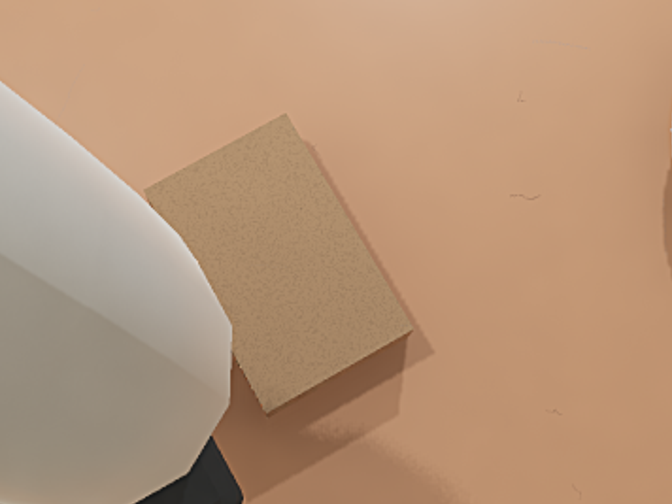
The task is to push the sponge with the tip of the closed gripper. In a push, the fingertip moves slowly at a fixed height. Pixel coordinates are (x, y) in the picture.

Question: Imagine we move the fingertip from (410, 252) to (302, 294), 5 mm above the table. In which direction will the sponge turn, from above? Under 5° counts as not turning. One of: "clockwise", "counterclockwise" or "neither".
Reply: clockwise
